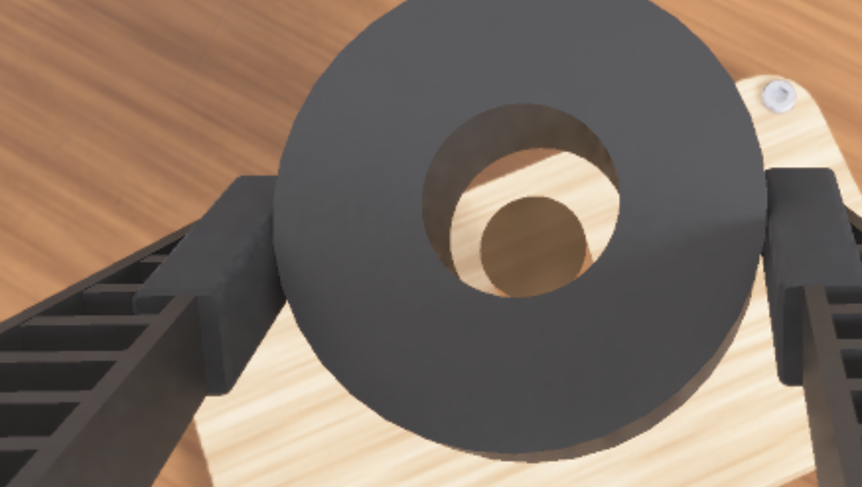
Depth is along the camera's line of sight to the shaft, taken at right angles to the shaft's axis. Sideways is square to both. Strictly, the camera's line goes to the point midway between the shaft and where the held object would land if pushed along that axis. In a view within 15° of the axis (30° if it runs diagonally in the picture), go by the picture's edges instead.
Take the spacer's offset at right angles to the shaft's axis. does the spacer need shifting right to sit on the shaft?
no
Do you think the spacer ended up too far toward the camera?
Yes
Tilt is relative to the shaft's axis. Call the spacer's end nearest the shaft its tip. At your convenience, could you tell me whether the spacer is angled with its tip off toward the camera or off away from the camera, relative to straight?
Away
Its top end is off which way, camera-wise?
Toward the camera.
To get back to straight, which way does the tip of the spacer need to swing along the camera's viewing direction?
Toward the camera
